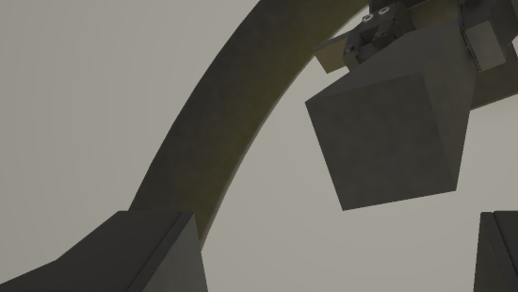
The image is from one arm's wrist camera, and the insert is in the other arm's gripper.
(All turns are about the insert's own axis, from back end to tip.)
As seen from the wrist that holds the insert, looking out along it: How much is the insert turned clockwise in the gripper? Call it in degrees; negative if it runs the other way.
-6.9
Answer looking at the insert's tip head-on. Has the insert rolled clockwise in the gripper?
yes
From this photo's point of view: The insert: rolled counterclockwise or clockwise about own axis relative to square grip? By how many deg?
6.9° clockwise
